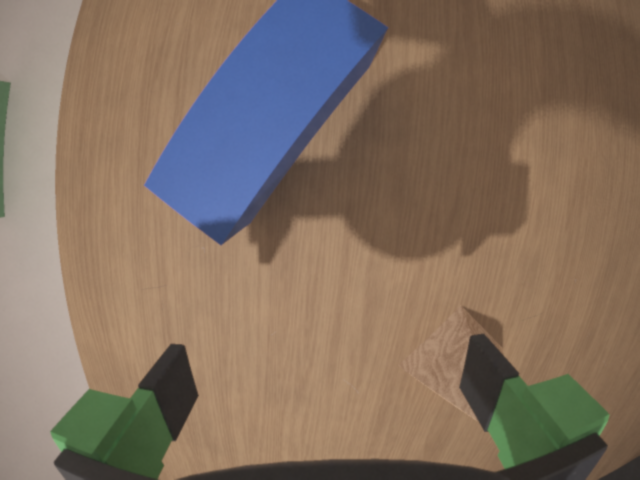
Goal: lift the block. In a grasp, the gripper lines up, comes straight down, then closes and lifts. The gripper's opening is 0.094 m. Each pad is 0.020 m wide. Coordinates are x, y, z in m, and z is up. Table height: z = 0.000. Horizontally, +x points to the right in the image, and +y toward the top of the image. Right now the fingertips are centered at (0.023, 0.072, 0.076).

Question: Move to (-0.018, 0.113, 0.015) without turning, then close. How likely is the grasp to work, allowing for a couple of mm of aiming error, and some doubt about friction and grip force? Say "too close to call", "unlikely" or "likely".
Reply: unlikely
